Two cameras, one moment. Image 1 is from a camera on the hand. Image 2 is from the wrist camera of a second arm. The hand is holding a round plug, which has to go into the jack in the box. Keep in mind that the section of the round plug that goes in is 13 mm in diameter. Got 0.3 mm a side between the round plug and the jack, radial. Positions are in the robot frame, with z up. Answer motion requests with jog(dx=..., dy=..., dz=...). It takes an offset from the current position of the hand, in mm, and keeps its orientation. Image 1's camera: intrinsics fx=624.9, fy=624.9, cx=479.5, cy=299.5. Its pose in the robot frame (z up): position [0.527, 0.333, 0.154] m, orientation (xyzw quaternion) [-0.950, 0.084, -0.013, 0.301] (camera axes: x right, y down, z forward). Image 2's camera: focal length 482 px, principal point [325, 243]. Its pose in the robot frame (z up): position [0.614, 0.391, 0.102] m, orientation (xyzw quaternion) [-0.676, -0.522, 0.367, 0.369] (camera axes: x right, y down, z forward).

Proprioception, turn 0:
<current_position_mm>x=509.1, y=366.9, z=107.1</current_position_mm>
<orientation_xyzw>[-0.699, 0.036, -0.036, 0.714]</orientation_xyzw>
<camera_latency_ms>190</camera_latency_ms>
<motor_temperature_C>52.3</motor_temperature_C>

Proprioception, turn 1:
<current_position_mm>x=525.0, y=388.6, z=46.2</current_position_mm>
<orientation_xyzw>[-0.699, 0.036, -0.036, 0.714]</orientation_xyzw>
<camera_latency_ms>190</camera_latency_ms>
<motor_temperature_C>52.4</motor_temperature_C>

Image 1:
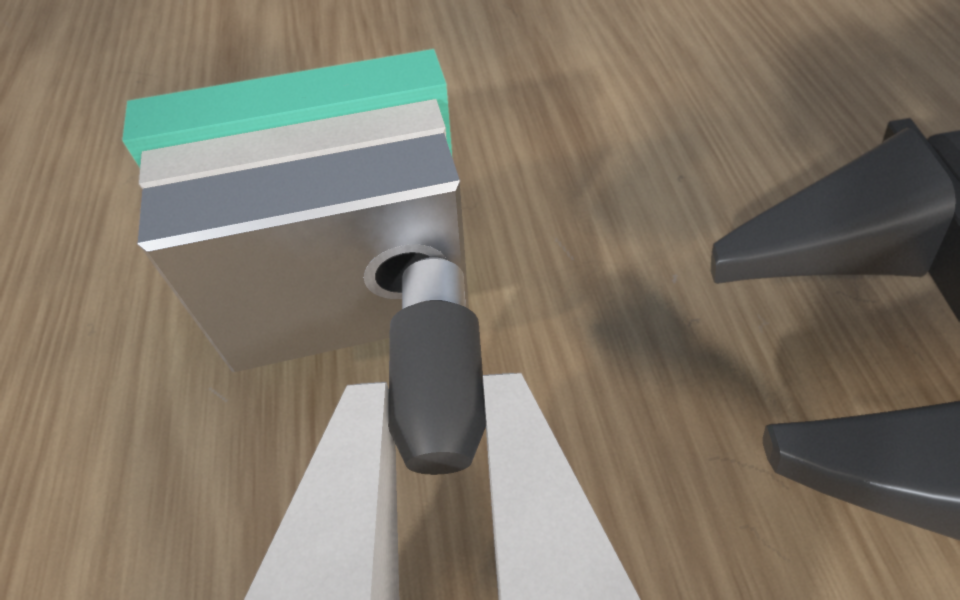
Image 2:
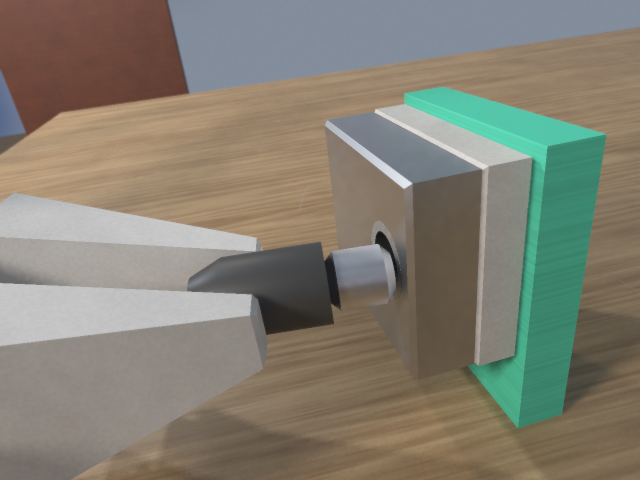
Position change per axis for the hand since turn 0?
x=15.9, y=21.7, z=-60.9

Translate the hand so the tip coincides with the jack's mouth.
jog(dx=-5.7, dy=0.5, dz=-0.2)

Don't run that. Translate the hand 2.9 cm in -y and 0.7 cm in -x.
jog(dx=-7.0, dy=-29.0, dz=0.0)
